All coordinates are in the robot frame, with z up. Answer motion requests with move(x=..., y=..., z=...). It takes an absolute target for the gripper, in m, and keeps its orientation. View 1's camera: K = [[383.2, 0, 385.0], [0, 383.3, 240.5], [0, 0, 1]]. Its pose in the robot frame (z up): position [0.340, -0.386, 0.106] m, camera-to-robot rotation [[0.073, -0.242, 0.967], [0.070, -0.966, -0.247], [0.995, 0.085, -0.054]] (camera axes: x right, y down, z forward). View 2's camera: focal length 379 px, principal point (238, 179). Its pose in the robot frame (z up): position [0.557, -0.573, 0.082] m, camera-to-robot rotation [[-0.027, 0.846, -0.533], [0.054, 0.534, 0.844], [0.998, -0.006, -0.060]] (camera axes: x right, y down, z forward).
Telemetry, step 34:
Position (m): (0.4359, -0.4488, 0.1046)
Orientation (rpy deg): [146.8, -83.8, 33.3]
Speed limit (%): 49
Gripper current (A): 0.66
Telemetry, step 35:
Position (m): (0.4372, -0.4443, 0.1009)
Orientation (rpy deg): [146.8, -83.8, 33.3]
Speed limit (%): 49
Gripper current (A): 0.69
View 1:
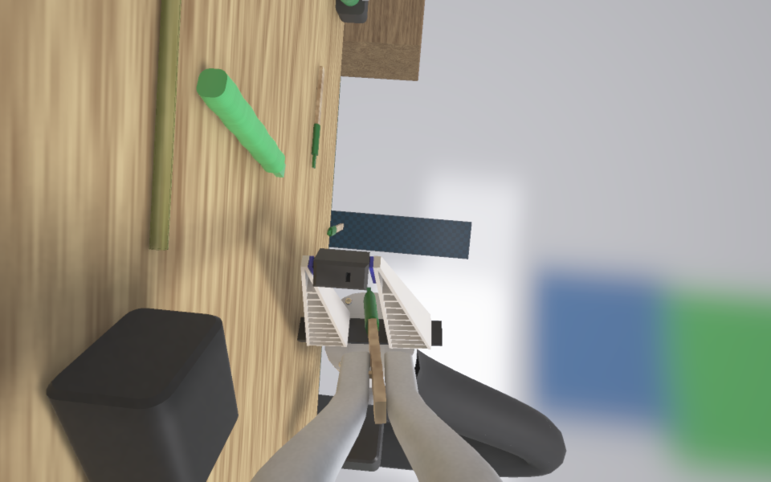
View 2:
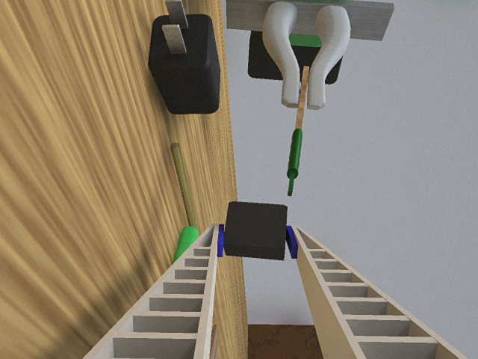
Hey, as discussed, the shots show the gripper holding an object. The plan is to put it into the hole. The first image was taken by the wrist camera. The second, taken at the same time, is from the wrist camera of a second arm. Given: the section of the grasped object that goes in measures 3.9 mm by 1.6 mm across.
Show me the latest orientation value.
[146.8, -83.8, 33.3]
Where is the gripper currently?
(0.4372, -0.4443, 0.1009)
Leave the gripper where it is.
move(x=0.4372, y=-0.4443, z=0.1009)
